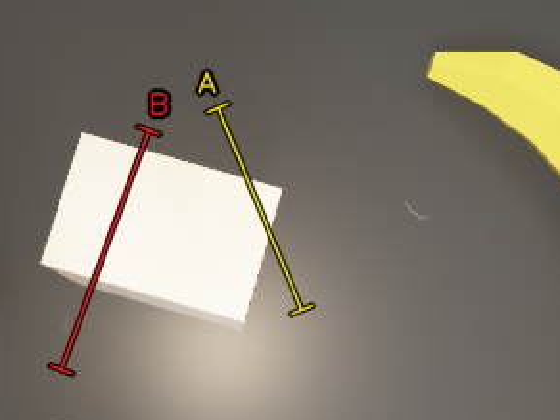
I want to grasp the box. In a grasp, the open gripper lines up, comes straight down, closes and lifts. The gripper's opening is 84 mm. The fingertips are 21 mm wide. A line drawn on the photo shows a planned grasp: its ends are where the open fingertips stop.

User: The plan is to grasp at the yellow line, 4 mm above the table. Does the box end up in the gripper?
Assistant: No.
